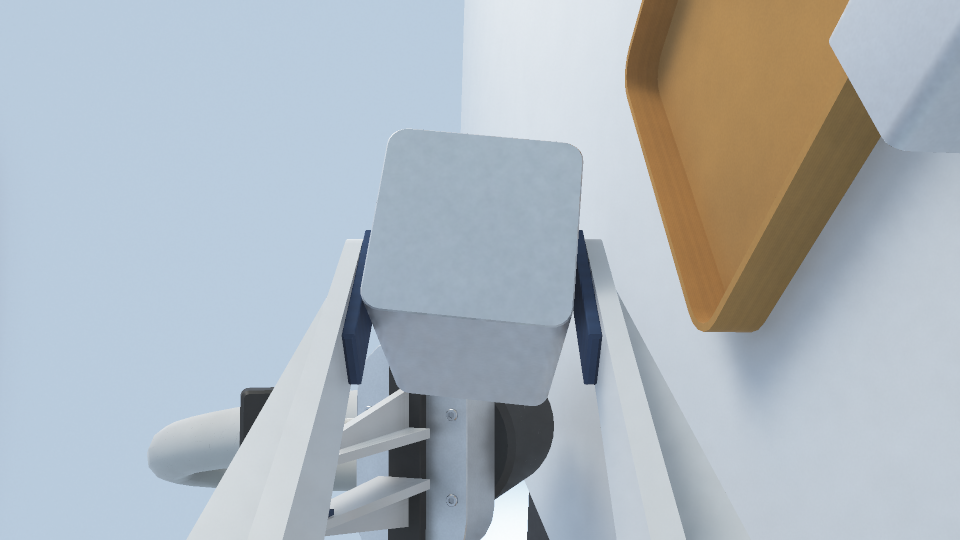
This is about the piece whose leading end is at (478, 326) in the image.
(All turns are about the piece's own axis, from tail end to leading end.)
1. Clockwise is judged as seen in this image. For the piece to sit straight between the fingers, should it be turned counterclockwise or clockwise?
Counterclockwise

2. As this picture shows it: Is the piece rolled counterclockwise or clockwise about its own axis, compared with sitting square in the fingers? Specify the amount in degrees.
Clockwise, 6°

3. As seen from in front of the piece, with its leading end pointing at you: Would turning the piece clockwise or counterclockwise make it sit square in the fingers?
Clockwise

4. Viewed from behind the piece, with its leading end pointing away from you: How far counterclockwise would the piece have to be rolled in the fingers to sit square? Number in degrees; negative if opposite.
6
